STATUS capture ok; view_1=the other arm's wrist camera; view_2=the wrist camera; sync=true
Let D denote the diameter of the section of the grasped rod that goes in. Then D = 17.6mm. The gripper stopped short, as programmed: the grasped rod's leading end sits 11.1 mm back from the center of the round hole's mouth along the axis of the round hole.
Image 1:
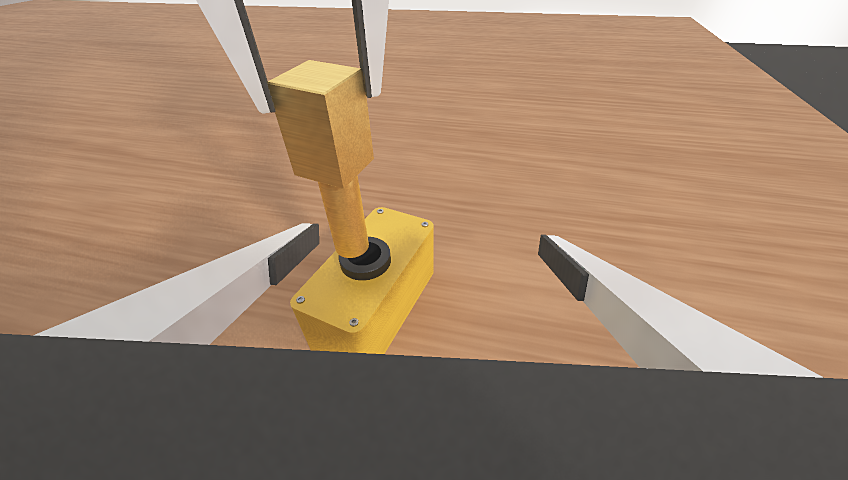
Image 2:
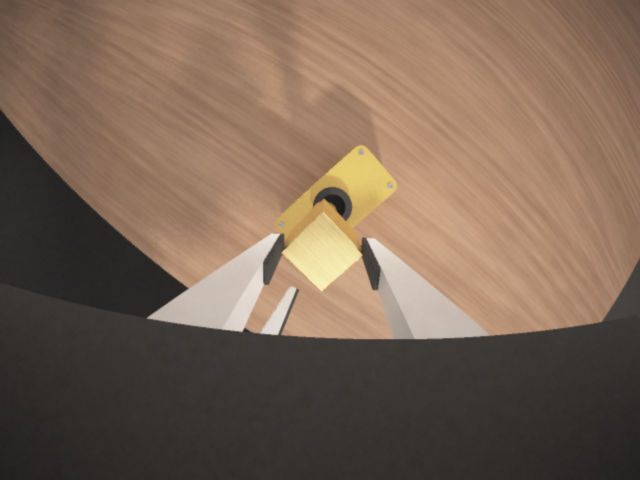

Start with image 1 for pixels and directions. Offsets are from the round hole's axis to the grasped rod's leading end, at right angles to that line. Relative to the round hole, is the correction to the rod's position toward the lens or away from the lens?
Away from the lens
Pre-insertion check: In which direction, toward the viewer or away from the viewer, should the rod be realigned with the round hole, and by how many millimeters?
Away from the viewer, 4 mm
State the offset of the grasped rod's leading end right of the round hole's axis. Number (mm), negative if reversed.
-6
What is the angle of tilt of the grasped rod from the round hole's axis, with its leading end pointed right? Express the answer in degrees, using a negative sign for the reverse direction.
0
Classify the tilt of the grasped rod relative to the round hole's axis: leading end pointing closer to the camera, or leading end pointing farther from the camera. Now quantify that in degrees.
2° farther
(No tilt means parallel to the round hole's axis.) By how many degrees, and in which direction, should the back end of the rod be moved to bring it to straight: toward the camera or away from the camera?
2°, away from the camera
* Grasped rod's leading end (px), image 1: (352, 245)
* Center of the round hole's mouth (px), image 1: (364, 253)
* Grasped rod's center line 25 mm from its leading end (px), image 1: (344, 209)
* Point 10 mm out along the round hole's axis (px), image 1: (361, 240)
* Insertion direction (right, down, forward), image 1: [0.02, 0.74, 0.68]
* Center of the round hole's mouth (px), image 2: (332, 207)
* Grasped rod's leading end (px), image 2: (324, 213)
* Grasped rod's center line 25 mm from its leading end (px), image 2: (323, 221)
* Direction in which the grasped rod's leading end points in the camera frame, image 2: [0.03, -0.29, 0.96]
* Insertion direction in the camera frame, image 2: [0.02, -0.25, 0.97]
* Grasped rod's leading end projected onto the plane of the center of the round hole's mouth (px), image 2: (324, 211)
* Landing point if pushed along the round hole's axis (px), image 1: (355, 260)
